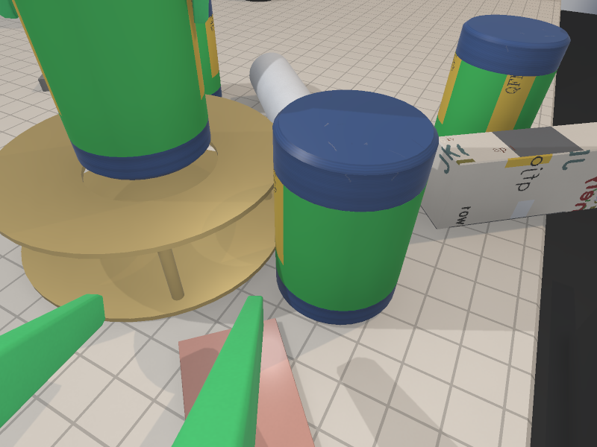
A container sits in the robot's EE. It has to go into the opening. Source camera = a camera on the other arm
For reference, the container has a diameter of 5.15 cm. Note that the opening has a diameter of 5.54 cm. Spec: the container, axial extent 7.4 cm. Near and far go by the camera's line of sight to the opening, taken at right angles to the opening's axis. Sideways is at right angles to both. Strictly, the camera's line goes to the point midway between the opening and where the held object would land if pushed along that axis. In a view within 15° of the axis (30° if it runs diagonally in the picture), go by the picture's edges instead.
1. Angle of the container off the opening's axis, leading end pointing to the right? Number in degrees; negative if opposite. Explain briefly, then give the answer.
Leading end at (147, 145)
50 mm back along its center line: (111, 10)
If it were straight, that would be at (110, 10)
The difference has a component of 0.5 px to the right
At about 3.32 px/mm, that's 0.5 / 3.32 = 0.2 mm
Its top leans asin(0.2 / 50) = 0° that way
So: 0

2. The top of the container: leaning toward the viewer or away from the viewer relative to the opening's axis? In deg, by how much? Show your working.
If it were straight, the container would be seen about 61° from end-on
It's seen about 61° from end-on
Its top leans 61 - 61 = 0°
So: 0 degrees

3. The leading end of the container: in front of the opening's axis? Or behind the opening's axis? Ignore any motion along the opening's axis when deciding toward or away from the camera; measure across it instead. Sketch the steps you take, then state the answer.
Leading end at (147, 145), opening at (152, 160)
Gap along the axis ≈ 8.2 mm
Pushed straight in, it lands at (152, 162)
Its miss has a component of 2.1 px toward the viewer
Scale that way ≈ 1.27 px/mm
Offset = 2.1 / 1.27 = 1.7 mm
So: In front
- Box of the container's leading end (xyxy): [84, 118, 206, 179]
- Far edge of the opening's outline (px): (143, 130)
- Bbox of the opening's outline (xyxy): [81, 128, 217, 201]
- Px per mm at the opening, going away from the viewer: 1.3
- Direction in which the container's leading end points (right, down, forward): [-0.03, 0.74, 0.67]
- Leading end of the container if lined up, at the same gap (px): (147, 143)
